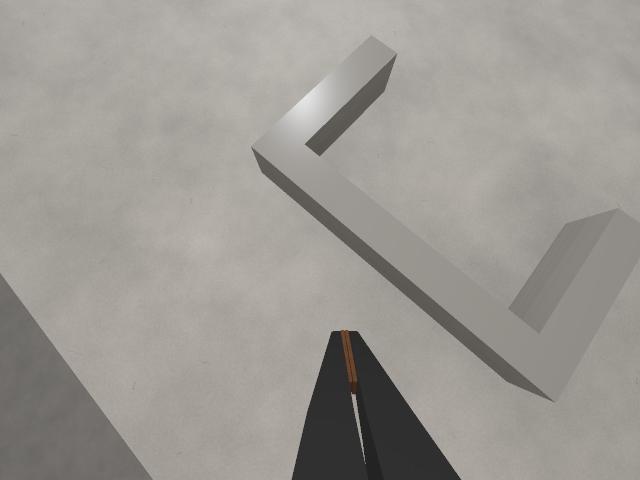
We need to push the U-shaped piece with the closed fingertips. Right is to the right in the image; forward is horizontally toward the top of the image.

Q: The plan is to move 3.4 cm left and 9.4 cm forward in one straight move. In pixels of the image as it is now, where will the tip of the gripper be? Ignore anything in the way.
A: (271, 136)

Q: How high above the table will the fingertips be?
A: 1.1 cm

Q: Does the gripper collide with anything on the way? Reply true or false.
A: true

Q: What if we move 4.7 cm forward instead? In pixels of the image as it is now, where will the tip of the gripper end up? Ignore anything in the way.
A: (341, 228)
